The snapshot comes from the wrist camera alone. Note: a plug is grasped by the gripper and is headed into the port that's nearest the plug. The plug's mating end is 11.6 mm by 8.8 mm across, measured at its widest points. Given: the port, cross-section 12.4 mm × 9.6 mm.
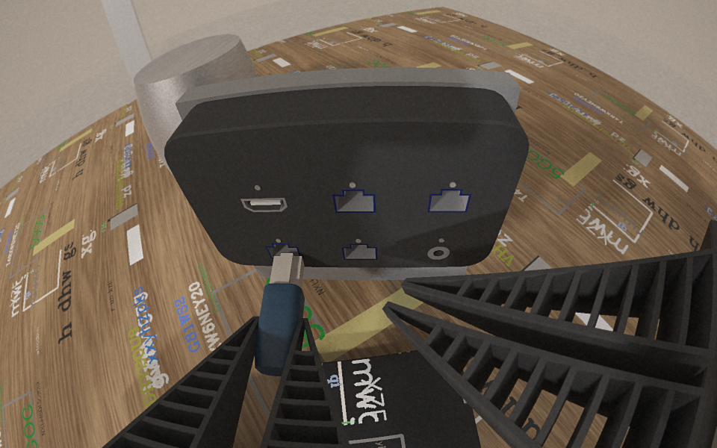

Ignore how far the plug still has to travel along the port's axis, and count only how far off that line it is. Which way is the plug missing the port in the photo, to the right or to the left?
It's missing it to the right.
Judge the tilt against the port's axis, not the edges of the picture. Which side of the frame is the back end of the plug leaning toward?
Right
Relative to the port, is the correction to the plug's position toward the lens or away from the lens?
Toward the lens
